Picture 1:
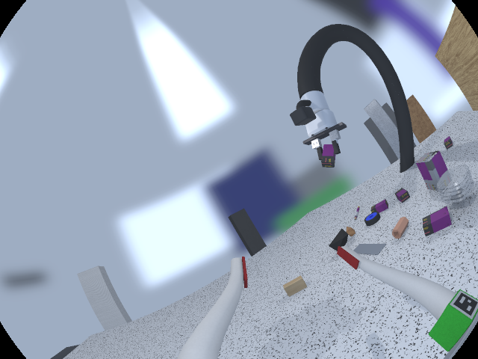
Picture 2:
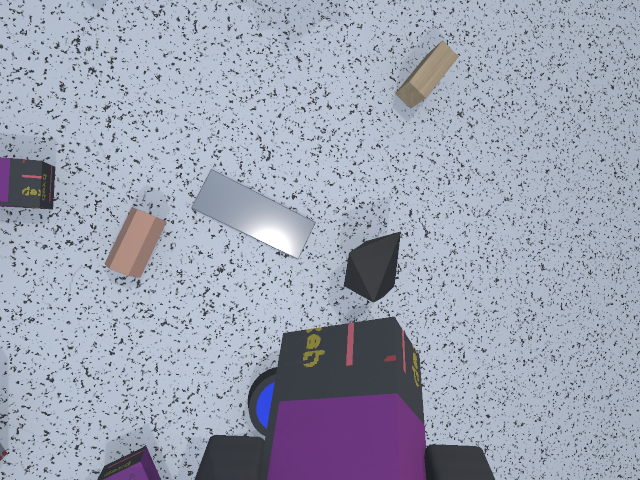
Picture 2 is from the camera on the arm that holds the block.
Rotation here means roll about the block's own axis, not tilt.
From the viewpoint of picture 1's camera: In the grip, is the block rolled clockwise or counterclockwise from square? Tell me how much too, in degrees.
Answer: clockwise, 26°
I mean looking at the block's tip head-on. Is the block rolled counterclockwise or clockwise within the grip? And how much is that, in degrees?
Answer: clockwise, 26°
